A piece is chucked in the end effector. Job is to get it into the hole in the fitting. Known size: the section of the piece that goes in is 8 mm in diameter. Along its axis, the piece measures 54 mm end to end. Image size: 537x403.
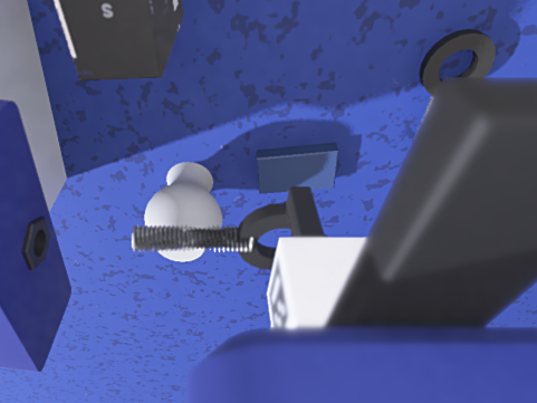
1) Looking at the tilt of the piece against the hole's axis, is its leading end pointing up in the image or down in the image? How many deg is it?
Down, 7°
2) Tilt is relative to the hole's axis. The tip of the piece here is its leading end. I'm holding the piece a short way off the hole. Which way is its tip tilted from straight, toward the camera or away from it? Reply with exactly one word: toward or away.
away
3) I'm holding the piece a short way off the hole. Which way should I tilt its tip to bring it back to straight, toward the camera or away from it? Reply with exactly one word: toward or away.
toward
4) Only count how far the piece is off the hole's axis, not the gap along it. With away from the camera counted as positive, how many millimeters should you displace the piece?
6.3 mm
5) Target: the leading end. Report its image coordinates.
[134, 238]
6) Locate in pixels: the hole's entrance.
[39, 243]
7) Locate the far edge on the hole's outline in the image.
[45, 243]
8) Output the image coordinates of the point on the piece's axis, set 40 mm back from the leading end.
[271, 238]
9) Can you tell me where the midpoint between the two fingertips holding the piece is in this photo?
[286, 232]
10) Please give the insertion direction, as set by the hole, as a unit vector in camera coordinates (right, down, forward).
[-0.99, -0.13, -0.03]
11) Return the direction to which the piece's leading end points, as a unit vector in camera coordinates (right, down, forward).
[-1.00, 0.00, 0.00]
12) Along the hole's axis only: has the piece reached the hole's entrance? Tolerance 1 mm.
No
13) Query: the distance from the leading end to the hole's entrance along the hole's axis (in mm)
29.3 mm
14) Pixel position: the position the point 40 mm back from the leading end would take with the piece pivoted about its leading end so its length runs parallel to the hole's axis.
[270, 255]
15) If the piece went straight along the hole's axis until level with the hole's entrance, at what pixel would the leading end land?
[33, 225]
